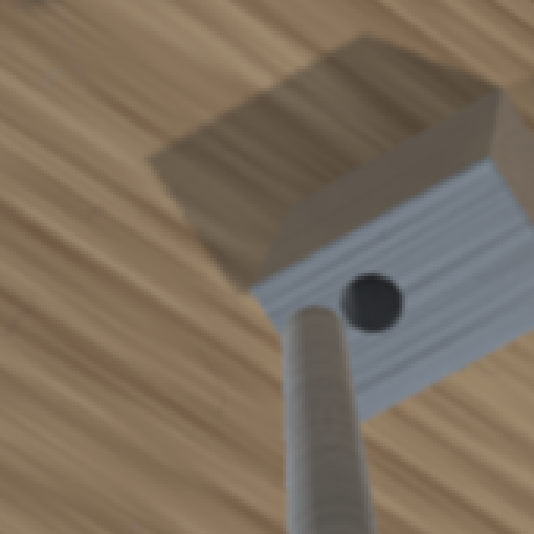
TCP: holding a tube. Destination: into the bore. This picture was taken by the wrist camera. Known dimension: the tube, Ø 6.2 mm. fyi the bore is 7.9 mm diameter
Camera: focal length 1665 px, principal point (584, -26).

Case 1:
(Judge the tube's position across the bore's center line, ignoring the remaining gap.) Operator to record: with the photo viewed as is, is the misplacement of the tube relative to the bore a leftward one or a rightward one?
Leftward
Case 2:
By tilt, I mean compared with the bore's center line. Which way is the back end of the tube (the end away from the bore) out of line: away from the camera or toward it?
Toward it
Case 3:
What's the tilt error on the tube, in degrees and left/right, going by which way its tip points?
8° left
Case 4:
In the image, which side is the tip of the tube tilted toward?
Left
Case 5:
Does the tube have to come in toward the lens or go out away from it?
out
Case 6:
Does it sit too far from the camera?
No.
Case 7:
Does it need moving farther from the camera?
Yes.
